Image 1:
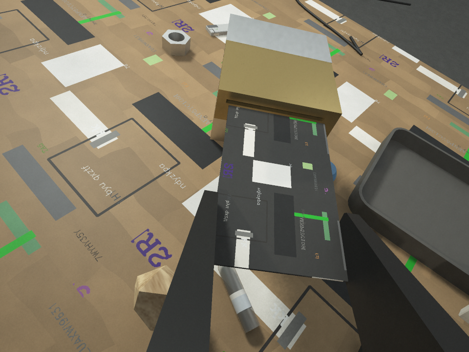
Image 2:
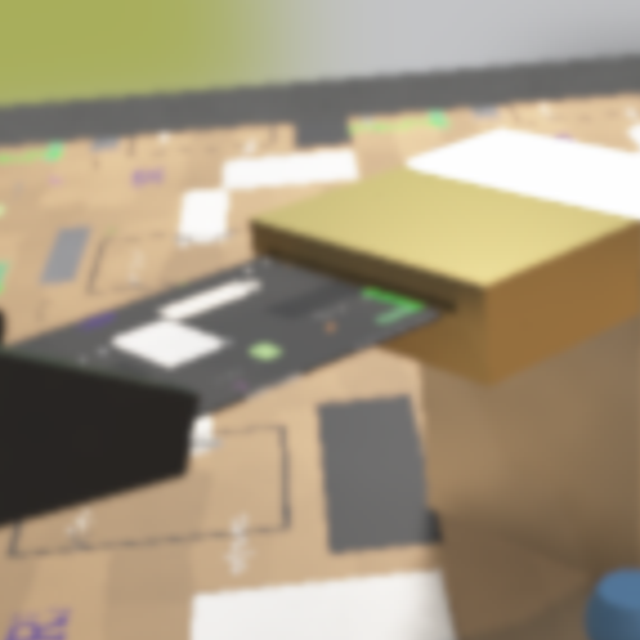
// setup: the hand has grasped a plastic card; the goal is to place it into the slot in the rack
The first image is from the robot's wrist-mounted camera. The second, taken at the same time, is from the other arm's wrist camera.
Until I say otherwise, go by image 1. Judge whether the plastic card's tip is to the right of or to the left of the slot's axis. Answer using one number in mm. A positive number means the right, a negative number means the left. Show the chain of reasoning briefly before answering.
Tip at [277, 115], slot at [276, 110]
Gap along the axis ≈ 3.4 mm
Pushed straight in, it lands at [277, 110]
Its miss has a component of 1.3 px to the right
Scale that way ≈ 1.83 px/mm
Offset = 1.3 / 1.83 = 0.7 mm
=> 0.7

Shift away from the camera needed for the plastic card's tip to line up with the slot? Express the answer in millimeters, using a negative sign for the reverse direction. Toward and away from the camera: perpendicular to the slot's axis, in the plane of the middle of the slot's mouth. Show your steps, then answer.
Image 1: tip at [277, 115], slot at [276, 110]
Image 2: tip at [345, 284], slot at [355, 279]
Let g be the gap along the axis, d the offset away from image 1's camera, and s the offset to the right in image 1
s ≈ 0.7 mm
In image 1 it looks 2.4 mm out along the axis: 0.66 g + 0.75 d = 2.4
In image 2 it looks 0.3 mm across the axis (down is positive): 0.99 d + 0.13 s = 0.3
Solving: g = 3.4 mm, d = 0.2 mm
=> -0.2

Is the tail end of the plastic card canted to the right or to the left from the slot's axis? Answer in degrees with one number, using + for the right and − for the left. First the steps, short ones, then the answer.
Tip at [277, 115]
50 mm back along its center line: [278, 192]
If it were straight, that would be at [279, 192]
The difference has a component of 0.6 px to the left
At about 2.27 px/mm, that's 0.6 / 2.27 = 0.3 mm
Its tail end leans asin(0.3 / 50) = 0° that way
=> 0

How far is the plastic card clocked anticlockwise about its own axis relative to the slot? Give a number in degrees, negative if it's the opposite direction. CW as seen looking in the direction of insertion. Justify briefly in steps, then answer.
Across its tip, its midline runs from [231, 105] to [322, 123]
Matched to the slot, that would run from [231, 105] to [322, 123]
So it's rolled about 0°
=> 0
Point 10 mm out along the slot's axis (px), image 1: [276, 123]
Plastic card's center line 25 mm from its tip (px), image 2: [247, 322]
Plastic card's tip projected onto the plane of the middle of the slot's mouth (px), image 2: [358, 279]
